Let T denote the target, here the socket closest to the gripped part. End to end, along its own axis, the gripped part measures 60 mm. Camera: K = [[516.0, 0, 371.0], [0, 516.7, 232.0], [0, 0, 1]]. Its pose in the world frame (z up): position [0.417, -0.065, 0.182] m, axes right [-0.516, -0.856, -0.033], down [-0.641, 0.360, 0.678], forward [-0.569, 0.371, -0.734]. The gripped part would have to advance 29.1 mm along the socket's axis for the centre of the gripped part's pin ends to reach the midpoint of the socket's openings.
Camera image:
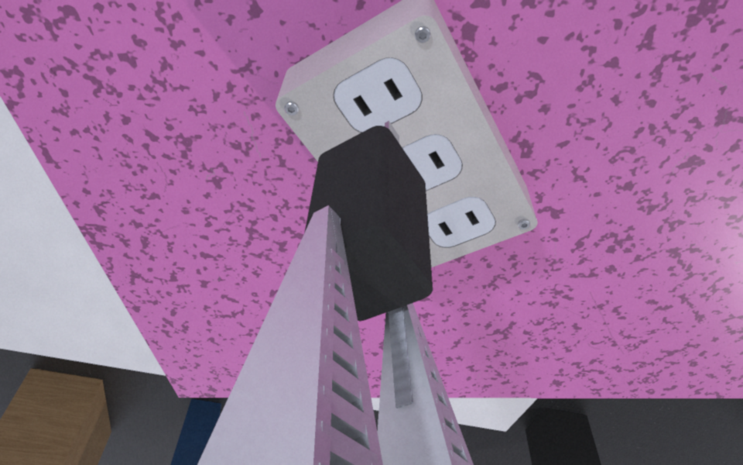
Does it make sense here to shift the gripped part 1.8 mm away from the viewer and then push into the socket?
Yes. It's already straight, so go ahead.
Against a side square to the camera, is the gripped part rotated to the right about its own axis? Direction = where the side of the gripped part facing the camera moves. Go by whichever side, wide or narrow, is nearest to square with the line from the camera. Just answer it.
no
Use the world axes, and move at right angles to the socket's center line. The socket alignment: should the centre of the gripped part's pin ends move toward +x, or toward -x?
-x
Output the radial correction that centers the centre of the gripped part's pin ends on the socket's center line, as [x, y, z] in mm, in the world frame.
[-1.7, 0.7, 0.0]
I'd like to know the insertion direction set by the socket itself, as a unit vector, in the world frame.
[0.00, 0.00, -1.00]
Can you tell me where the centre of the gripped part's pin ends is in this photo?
(374, 137)
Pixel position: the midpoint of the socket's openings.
(377, 97)
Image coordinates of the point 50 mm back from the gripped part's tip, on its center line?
(368, 250)
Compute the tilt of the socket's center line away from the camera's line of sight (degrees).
28 deg
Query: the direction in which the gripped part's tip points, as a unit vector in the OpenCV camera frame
[0.03, -0.68, 0.73]
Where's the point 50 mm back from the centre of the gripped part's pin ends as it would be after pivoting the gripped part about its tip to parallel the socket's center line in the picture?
(368, 250)
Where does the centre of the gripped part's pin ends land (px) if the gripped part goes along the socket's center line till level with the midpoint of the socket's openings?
(376, 93)
